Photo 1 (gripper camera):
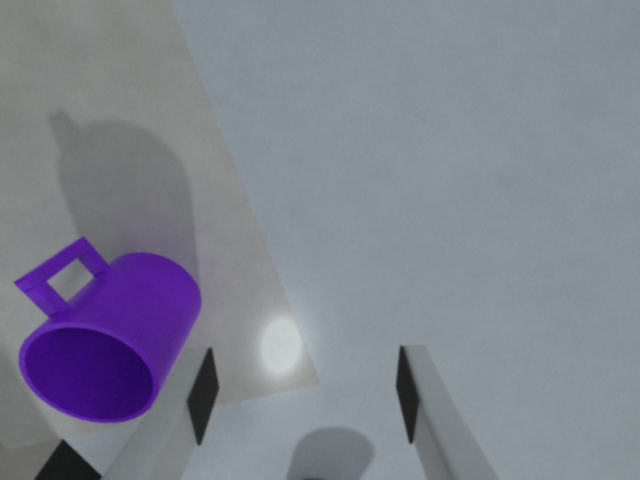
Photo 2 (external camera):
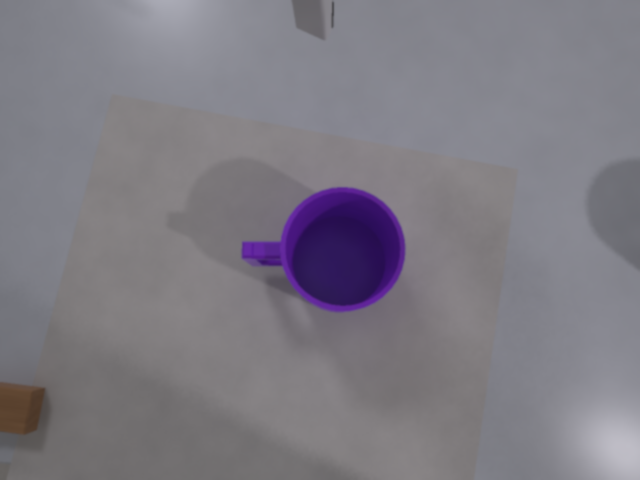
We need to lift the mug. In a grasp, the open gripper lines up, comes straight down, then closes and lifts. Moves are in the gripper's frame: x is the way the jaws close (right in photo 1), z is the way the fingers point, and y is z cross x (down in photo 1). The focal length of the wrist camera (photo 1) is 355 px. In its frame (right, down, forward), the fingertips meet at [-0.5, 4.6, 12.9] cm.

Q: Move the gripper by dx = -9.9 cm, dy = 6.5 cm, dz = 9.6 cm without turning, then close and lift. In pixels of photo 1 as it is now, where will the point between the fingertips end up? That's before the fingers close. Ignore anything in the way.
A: [170, 334]

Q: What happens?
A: It's held firmly, and lifts cleanly.
